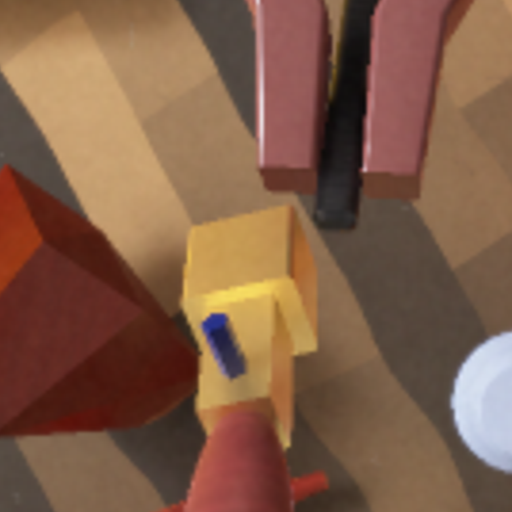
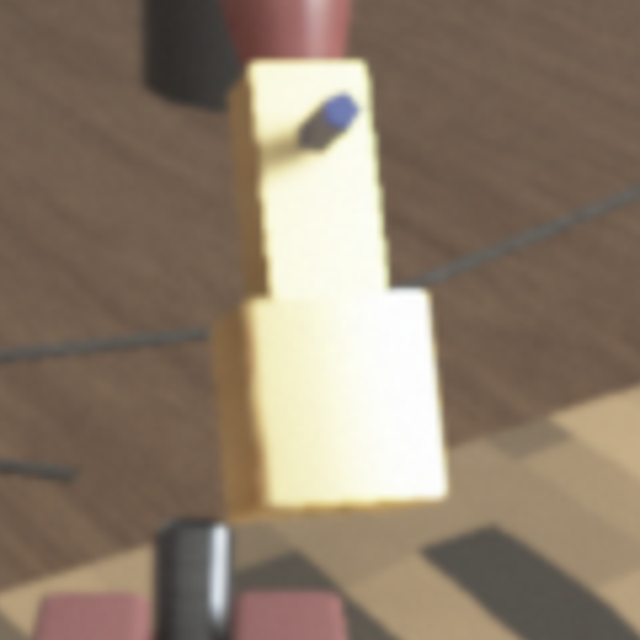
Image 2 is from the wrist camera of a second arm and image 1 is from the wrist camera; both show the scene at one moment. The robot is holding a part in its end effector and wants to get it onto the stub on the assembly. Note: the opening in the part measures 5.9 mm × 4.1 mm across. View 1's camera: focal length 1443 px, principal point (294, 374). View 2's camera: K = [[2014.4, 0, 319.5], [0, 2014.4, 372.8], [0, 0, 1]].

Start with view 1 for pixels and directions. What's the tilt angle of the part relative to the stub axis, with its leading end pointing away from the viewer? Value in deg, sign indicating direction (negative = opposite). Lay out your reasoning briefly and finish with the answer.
Leading end at (254, 250)
30 mm back along its center line: (244, 424)
If it were straight, that would be at (219, 448)
The difference has a component of 25.1 px toward the viewer
At about 5.73 px/mm, that's 25.1 / 5.73 = 4.4 mm
Its back end leans asin(4.4 / 30) = 8° that way, so its leading end points away from the viewer
So: +8
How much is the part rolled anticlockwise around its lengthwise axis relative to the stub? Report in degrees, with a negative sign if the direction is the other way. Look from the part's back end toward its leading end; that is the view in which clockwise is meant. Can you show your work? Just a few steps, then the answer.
Across its leading end, its midline runs from (203, 262) to (306, 239)
Matched to the stub, that would run from (200, 250) to (309, 250)
So it's rolled about 15° anticlockwise
So: +15
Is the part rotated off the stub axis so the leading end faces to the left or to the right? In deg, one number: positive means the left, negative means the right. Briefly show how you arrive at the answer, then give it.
Leading end at (254, 250)
30 mm back along its center line: (244, 424)
If it were straight, that would be at (219, 448)
The difference has a component of 21.2 px to the right
At about 9.47 px/mm, that's 21.2 / 9.47 = 2.2 mm
Its back end leans asin(2.2 / 30) = 4° that way, so its leading end points to the left
So: +4
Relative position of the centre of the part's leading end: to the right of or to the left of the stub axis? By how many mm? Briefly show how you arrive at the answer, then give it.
Leading end at (254, 250), stub at (334, 225)
Gap along the axis ≈ 1.5 mm
Pushed straight on, it lands at (256, 242)
Its miss has a component of 74.6 px to the left
Scale that way ≈ 8.37 px/mm
Offset = 74.6 / 8.37 = 8.9 mm
So: left, 8.9 mm
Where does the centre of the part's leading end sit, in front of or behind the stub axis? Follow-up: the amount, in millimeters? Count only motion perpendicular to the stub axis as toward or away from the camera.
behind, 4.7 mm
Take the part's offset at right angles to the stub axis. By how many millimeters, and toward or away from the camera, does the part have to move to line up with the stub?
4.7 mm toward the camera.
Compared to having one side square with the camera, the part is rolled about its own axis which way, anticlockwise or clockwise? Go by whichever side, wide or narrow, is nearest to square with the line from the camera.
anticlockwise
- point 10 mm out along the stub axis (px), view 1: (326, 286)
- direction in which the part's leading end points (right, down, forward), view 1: [0.02, -0.67, 0.74]
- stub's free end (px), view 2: (194, 521)
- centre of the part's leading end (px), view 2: (334, 510)
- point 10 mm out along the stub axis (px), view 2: (197, 377)
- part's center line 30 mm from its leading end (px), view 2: (294, 90)
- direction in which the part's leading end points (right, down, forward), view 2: [0.09, 0.99, -0.13]
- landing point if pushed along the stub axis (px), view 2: (334, 530)
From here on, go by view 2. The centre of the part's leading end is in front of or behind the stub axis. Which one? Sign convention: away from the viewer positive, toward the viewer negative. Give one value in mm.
+3.3
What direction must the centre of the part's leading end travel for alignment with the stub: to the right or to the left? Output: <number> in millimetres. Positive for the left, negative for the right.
+9.5
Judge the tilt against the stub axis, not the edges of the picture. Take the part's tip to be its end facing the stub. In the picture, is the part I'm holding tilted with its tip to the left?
No
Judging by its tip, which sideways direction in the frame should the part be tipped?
Left
